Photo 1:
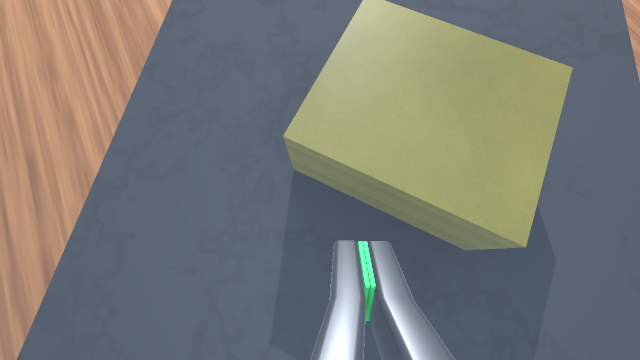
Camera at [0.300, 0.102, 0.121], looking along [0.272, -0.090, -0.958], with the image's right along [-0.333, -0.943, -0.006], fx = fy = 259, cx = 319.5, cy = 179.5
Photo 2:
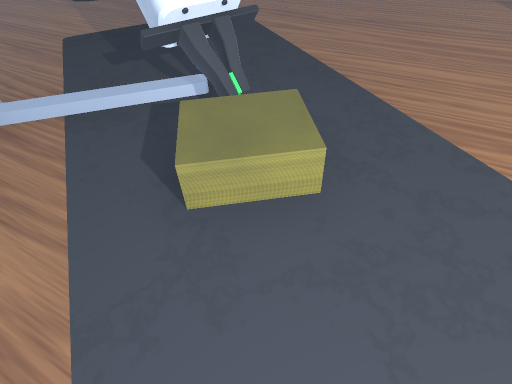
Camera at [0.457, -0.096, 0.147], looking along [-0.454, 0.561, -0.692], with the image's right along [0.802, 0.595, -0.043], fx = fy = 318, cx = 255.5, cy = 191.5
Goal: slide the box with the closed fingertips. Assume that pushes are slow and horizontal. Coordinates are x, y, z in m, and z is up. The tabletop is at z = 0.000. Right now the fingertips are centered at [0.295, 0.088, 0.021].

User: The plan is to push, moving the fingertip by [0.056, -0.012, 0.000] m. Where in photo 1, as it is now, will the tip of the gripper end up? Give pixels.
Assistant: [338, 120]

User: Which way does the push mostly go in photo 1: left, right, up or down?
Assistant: up

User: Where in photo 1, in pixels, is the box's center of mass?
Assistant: [416, 124]

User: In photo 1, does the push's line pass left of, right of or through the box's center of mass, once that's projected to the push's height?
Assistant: Left of it

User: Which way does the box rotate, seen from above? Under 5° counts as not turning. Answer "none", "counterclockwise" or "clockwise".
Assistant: clockwise

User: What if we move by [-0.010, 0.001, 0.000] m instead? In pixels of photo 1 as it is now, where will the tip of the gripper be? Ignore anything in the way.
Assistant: [368, 286]
